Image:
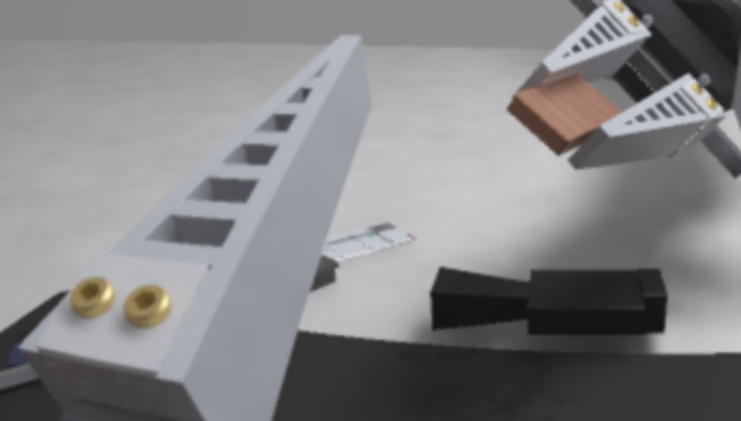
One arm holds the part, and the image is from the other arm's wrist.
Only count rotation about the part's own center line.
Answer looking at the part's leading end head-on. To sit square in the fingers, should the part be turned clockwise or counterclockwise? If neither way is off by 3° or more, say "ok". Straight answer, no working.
clockwise
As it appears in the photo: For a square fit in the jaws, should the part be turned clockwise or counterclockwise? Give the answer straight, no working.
clockwise
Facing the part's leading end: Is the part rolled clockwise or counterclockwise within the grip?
counterclockwise
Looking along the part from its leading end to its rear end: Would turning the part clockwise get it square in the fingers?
yes
